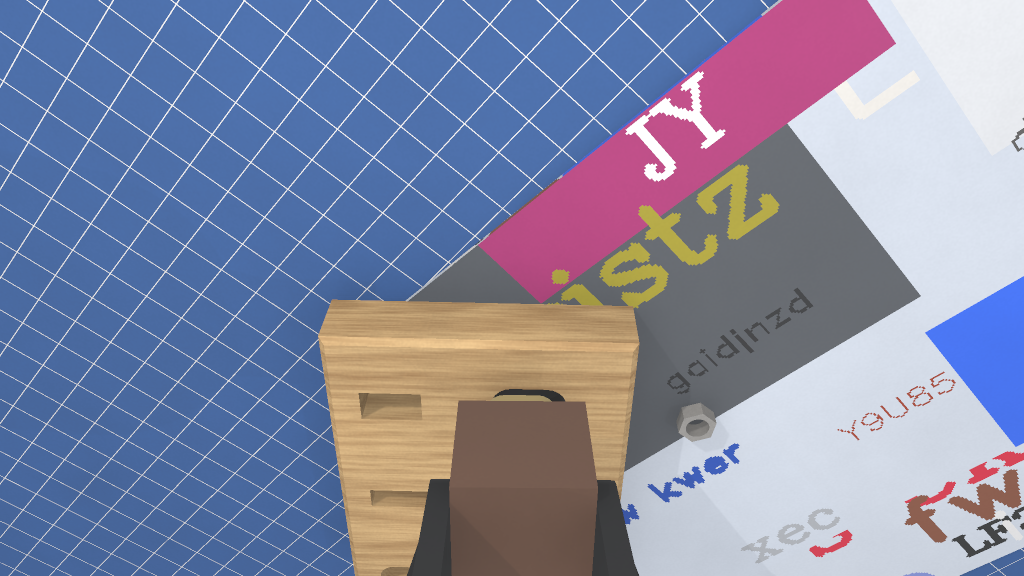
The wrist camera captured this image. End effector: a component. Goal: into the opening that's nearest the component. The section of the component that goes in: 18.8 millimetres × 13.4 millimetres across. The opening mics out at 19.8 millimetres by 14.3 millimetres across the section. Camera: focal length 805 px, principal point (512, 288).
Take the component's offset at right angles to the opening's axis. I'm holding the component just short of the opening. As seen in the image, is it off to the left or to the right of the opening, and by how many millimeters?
To the left, 2.1 mm
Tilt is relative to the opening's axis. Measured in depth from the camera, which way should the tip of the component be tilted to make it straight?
Toward the camera
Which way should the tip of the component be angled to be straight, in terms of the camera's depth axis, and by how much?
Toward the camera, 8°
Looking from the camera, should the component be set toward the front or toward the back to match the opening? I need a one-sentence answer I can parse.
It should be set toward the back.
